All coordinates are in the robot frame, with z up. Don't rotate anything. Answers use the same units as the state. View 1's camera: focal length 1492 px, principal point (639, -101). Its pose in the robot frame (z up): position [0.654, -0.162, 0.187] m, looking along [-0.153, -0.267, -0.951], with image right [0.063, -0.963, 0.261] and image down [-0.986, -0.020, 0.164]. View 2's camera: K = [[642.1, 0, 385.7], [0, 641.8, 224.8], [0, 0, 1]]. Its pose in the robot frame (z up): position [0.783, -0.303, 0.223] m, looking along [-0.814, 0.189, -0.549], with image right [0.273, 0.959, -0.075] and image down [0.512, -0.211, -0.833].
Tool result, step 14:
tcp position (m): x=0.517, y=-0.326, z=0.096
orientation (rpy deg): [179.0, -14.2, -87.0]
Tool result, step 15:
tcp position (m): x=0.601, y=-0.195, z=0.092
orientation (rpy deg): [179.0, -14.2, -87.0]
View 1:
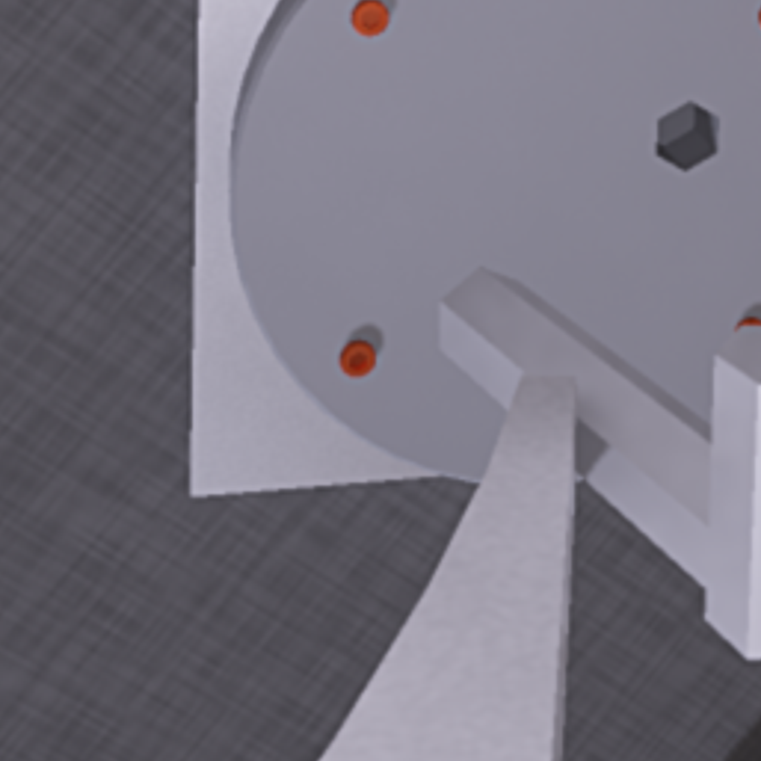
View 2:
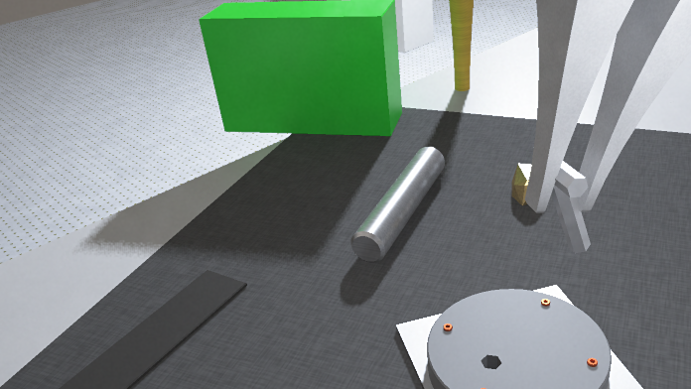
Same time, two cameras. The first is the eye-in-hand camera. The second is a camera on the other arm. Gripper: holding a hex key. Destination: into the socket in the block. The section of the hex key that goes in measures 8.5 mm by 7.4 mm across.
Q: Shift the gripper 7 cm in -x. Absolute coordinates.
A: x=0.531, y=-0.195, z=0.092
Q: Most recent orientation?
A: [179.0, -14.2, -87.0]
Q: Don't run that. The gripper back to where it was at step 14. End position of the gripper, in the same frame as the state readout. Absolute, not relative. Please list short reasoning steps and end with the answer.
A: Now at x=0.601, y=-0.195, z=0.092
Move by x=-0.084, y=-0.131, z=0.004
x: 0.601 - 0.084 = 0.517
y: -0.195 - 0.131 = -0.326
z: 0.092 + 0.004 = 0.096
So: x=0.517, y=-0.326, z=0.096
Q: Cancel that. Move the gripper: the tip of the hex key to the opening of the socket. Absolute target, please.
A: x=0.597, y=-0.231, z=0.037
